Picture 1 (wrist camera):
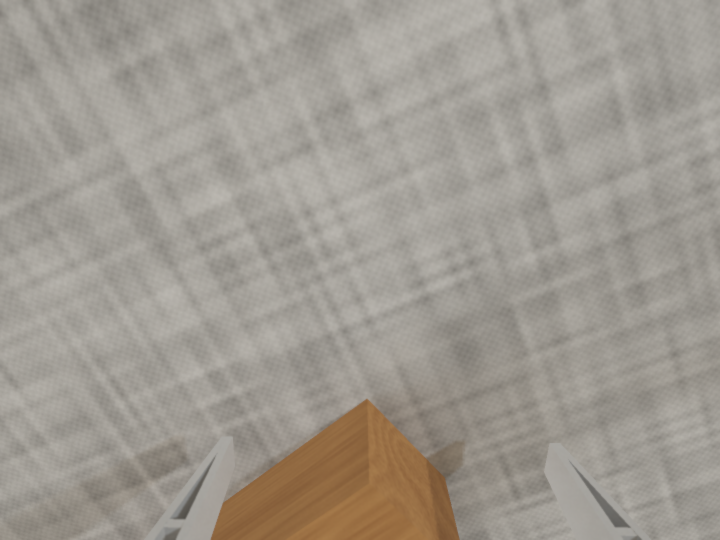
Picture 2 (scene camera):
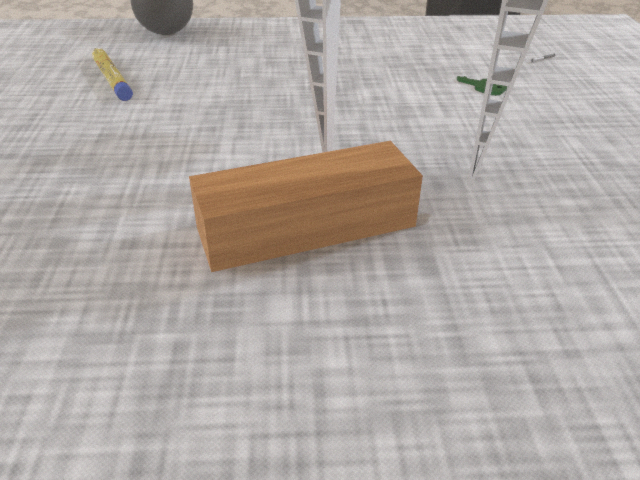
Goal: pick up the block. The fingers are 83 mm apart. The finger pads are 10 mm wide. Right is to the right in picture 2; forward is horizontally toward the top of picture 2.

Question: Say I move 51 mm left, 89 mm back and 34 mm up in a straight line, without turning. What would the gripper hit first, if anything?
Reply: The block
